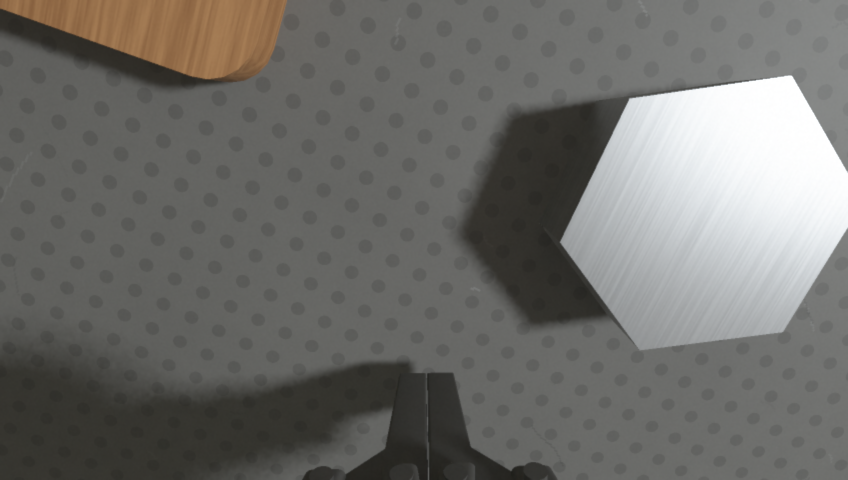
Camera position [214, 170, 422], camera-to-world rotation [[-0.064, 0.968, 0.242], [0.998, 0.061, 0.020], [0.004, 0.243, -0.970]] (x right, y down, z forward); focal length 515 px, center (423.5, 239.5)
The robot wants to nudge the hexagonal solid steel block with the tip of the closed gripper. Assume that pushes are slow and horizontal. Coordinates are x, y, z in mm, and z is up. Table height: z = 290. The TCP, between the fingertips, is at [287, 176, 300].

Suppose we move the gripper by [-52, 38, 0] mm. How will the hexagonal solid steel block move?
It slides, and turns clockwise by about 20° (seen from above).

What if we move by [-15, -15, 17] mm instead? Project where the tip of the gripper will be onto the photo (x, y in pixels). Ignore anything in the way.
[364, 373]

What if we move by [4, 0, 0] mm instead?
[426, 406]

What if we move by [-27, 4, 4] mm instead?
[448, 305]

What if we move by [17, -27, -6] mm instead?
[327, 432]

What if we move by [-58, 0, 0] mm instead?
[442, 176]
